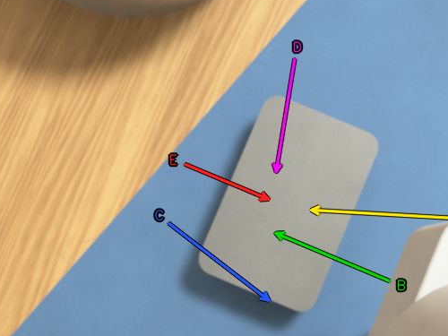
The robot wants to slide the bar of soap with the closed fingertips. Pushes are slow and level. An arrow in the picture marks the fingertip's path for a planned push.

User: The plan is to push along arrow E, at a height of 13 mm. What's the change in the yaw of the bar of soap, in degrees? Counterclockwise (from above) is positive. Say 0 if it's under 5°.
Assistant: 0
